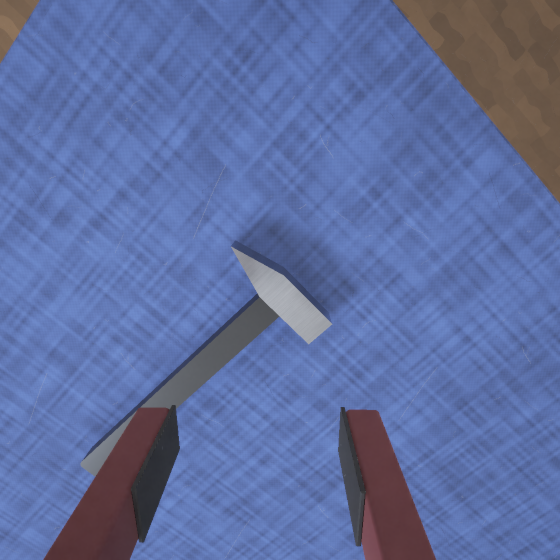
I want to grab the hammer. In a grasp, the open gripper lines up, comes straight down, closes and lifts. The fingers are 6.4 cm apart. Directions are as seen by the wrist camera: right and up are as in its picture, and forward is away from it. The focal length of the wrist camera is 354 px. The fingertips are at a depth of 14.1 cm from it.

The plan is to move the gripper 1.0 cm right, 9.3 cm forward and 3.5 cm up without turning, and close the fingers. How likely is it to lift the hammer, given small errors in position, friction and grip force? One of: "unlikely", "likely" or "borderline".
unlikely

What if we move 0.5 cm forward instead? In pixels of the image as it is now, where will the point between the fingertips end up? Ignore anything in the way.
(259, 423)

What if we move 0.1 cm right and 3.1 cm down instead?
(261, 505)

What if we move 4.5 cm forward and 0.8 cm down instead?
(263, 407)

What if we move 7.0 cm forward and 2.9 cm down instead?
(265, 428)
